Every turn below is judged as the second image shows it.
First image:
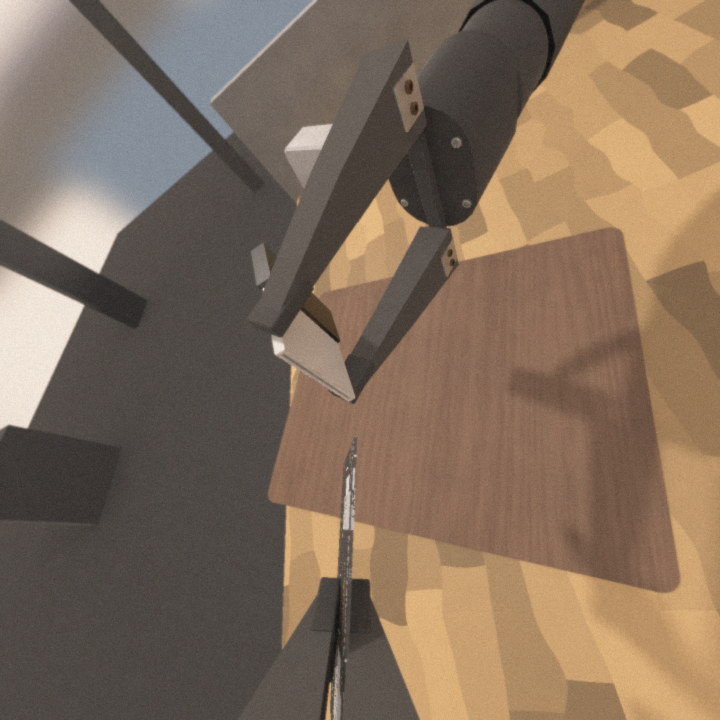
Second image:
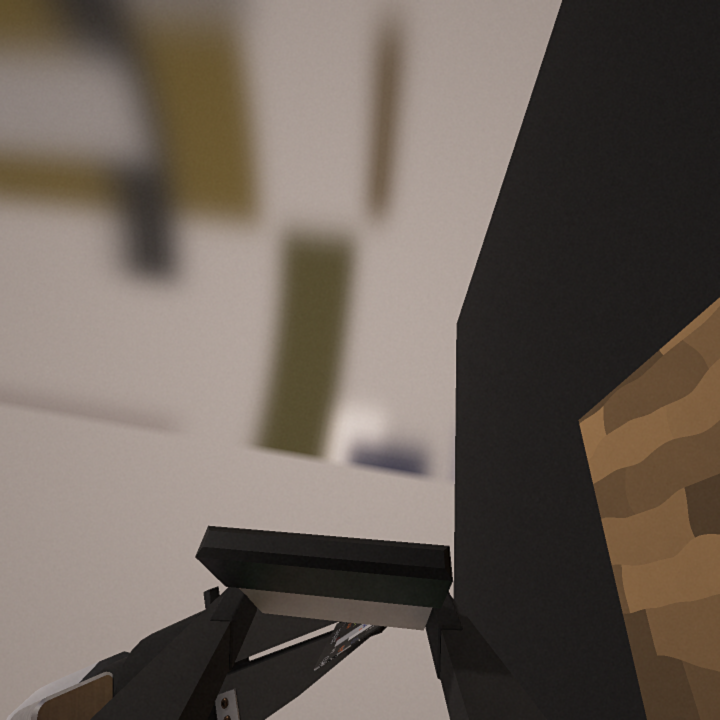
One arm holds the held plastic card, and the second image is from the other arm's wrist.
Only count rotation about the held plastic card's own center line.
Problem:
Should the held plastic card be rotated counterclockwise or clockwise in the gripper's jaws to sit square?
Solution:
Clockwise
